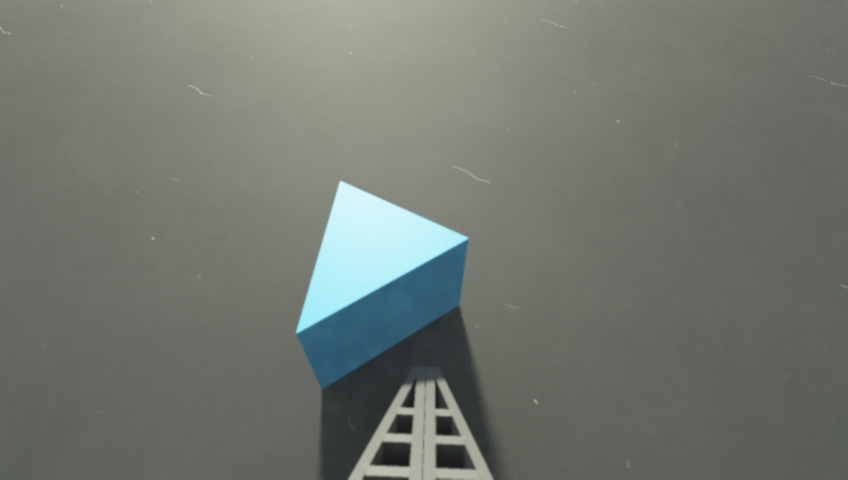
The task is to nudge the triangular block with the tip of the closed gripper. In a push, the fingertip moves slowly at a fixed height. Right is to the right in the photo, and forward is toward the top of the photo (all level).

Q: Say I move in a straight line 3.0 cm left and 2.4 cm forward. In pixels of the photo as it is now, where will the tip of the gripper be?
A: (342, 317)

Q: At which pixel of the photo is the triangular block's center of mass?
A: (375, 280)

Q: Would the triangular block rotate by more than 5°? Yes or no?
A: Yes

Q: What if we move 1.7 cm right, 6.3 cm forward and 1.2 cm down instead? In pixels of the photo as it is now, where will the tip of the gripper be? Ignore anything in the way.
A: (463, 252)

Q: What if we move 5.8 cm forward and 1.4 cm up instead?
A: (425, 222)

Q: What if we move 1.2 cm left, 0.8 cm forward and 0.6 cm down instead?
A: (390, 368)
